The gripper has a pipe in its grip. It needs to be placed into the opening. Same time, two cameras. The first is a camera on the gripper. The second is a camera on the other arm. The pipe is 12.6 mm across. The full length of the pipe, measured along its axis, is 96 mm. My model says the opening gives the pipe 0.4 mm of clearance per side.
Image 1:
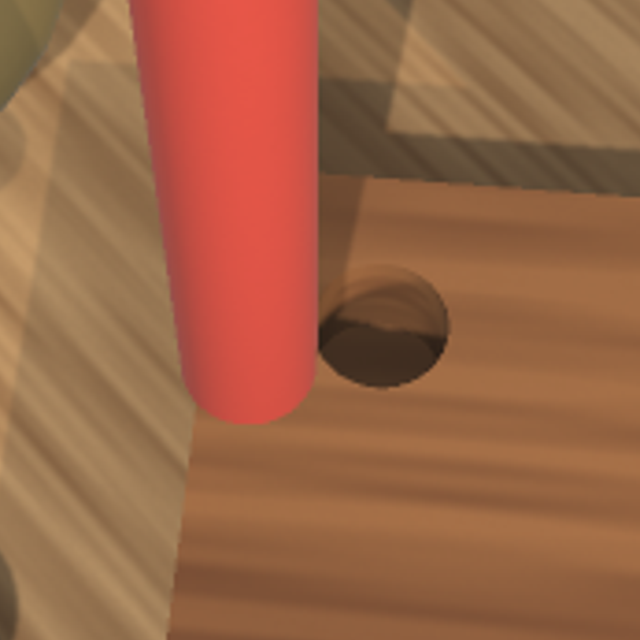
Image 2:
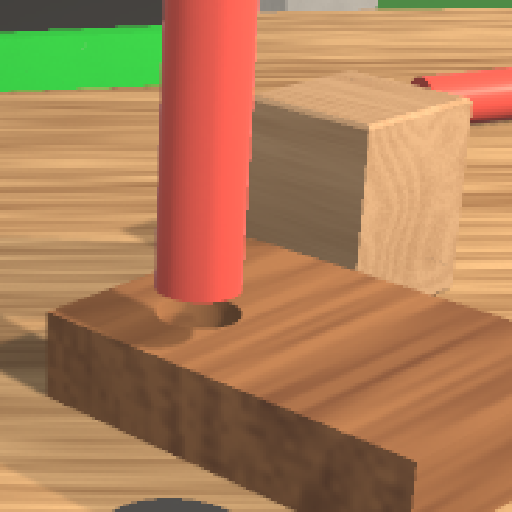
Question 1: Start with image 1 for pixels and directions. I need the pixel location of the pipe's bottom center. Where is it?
(248, 361)
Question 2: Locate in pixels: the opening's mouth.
(380, 325)
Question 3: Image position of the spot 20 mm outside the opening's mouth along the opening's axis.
(387, 229)
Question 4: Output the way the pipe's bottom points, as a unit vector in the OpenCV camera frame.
[0.08, 0.44, 0.89]
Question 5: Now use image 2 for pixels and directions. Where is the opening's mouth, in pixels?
(198, 312)
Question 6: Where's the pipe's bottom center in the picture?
(198, 286)
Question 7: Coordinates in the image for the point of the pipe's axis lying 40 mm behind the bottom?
(210, 14)
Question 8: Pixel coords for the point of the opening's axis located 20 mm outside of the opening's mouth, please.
(203, 190)
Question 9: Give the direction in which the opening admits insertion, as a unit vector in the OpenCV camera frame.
[0.04, 0.92, 0.38]
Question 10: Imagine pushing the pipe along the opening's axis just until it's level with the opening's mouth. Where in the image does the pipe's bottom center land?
(195, 351)
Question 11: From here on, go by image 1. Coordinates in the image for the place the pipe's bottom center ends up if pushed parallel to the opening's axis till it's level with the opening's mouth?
(251, 404)
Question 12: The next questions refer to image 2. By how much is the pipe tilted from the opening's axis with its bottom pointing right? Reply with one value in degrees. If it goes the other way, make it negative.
0
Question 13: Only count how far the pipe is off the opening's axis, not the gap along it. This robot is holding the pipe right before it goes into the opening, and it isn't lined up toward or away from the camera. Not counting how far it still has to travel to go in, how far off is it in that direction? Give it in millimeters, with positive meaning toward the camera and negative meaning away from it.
+15.1 mm
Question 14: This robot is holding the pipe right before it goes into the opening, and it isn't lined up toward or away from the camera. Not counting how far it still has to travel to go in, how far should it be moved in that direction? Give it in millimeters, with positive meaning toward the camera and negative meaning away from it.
-15.1 mm
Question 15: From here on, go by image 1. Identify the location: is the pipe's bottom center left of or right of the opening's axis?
Left
